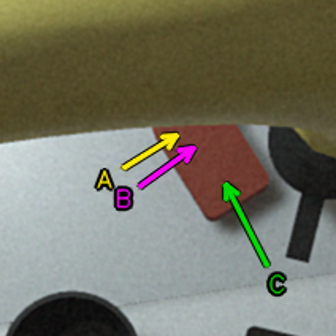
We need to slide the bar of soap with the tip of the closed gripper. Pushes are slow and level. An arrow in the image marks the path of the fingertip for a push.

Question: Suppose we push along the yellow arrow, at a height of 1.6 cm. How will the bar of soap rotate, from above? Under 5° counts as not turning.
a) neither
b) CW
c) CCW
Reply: b
